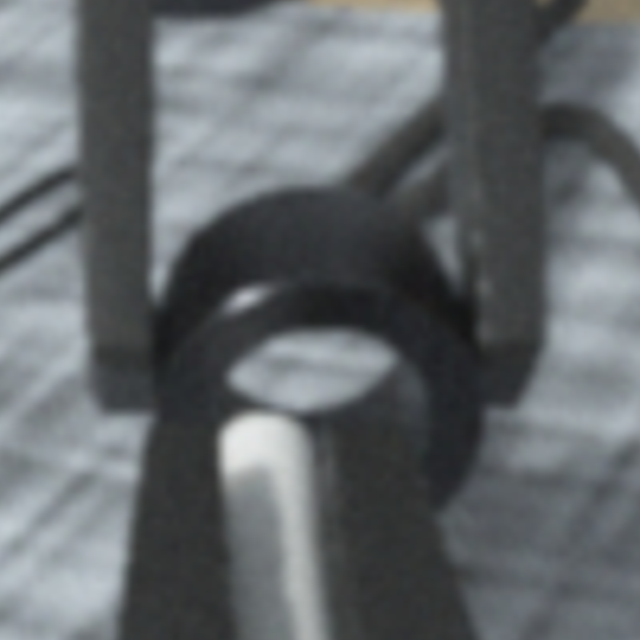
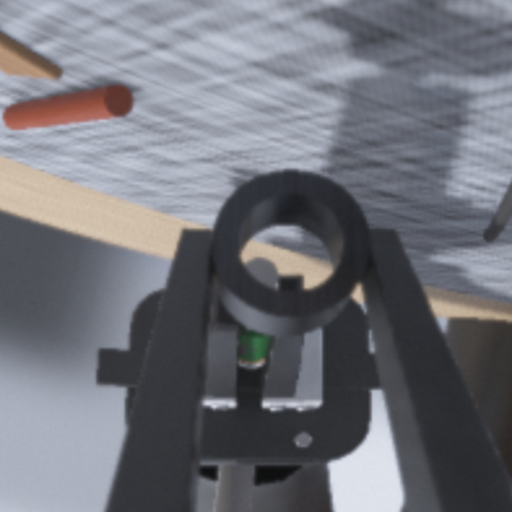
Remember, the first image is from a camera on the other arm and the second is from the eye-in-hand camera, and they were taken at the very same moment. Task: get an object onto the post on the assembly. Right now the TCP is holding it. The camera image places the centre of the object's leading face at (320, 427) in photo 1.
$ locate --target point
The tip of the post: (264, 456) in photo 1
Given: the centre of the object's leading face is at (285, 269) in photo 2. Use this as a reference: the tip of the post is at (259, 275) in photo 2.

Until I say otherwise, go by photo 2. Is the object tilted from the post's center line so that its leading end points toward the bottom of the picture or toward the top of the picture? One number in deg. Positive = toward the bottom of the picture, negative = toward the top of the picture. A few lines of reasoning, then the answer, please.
Leading end at (285, 269)
20 mm back along its center line: (291, 242)
If it were straight, that would be at (291, 242)
The difference has a component of 0.0 px toward the top of the picture
At about 5.76 px/mm, that's 0.0 / 5.76 = 0.0 mm
Its tail end leans asin(0.0 / 20) = 0° that way
Answer: 0
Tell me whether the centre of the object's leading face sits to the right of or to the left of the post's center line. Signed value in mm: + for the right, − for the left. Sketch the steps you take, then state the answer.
Leading end at (285, 269), post at (259, 275)
Gap along the axis ≈ 5.1 mm
Pushed straight on, it lands at (284, 274)
Its miss has a component of 24.7 px to the right
Scale that way ≈ 5.42 px/mm
Offset = 24.7 / 5.42 = 4.6 mm
Answer: 4.6
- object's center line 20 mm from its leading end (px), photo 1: (306, 323)
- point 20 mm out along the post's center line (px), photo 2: (262, 250)
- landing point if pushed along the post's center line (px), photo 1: (325, 457)
